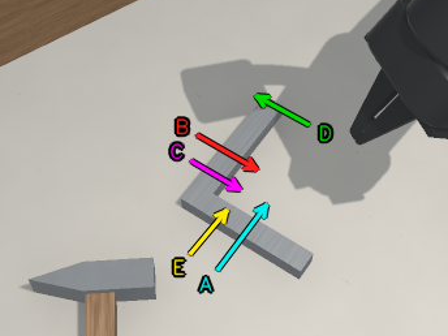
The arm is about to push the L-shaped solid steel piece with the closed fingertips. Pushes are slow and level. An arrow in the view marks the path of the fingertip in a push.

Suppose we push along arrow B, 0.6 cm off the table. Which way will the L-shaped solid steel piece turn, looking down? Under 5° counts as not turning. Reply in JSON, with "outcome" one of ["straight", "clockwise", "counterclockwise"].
{"outcome": "clockwise"}
